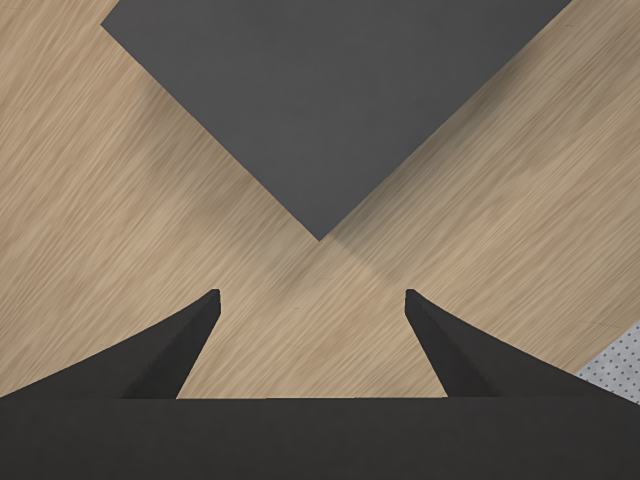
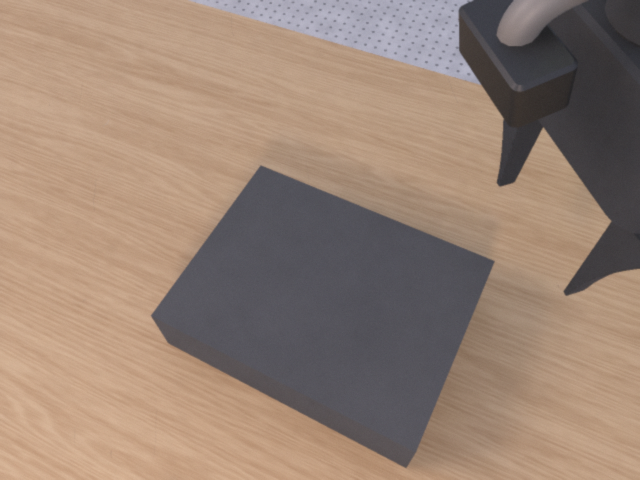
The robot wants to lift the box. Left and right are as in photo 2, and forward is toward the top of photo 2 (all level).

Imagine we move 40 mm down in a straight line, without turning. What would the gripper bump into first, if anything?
Nothing
